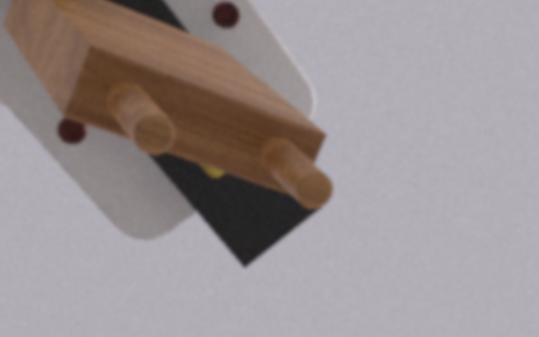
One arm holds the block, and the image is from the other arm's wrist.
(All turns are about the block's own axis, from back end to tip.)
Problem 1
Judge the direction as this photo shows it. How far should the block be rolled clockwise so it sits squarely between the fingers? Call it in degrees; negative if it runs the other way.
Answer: 31
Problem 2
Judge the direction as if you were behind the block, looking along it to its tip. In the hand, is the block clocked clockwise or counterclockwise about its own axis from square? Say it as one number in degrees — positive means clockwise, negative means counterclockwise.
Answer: 31
